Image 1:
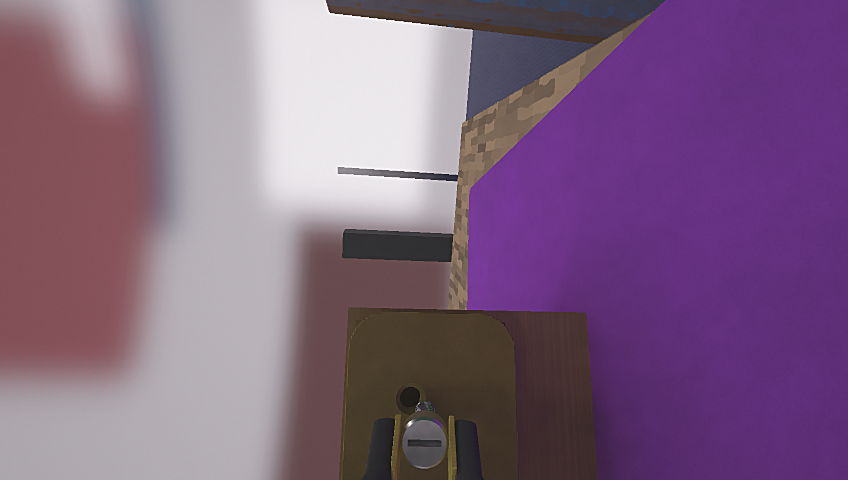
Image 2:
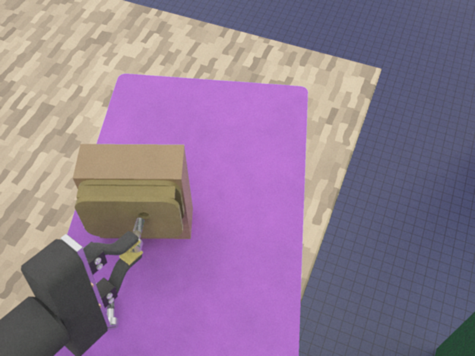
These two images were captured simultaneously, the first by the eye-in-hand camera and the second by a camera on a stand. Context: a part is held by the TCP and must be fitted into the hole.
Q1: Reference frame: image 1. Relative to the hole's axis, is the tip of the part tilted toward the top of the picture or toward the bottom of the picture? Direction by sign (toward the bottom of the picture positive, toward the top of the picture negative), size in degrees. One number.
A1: -4

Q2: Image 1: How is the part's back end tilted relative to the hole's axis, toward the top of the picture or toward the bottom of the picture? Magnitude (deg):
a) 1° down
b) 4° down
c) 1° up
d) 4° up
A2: b

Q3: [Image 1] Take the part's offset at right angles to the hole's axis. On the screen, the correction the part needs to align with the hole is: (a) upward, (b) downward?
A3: (a) upward

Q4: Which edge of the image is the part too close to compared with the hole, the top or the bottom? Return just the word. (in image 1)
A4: bottom

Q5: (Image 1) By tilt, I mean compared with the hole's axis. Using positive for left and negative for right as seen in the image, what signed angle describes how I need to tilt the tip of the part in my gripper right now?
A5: 8°

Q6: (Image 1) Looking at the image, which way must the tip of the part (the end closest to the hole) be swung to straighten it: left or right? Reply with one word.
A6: left
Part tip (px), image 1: [425, 410]
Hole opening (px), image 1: [410, 398]
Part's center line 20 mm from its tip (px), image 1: [424, 428]
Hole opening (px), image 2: [144, 215]
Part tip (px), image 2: [140, 220]
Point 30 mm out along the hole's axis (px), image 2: [140, 244]
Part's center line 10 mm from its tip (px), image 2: [138, 228]
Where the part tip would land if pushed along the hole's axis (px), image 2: [140, 218]
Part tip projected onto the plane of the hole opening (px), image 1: [424, 410]
